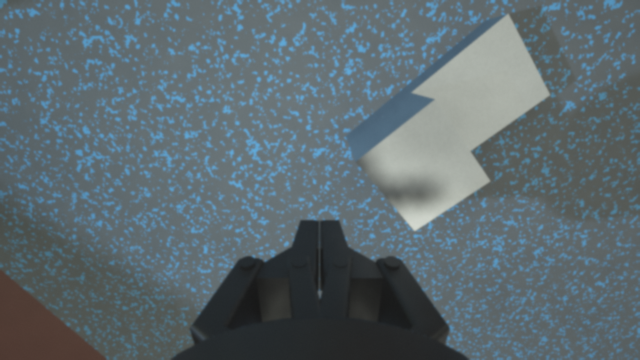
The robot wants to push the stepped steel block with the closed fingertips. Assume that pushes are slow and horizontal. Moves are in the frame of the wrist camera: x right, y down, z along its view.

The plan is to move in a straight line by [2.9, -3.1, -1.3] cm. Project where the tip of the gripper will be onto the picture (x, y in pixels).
[402, 160]

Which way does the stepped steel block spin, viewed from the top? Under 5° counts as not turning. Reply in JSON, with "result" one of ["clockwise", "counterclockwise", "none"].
{"result": "clockwise"}

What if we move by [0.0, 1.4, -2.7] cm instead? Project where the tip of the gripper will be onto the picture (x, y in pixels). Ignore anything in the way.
[319, 306]

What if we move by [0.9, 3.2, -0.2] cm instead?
[343, 324]

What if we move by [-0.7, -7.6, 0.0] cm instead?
[301, 49]

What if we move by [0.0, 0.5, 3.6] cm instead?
[319, 234]
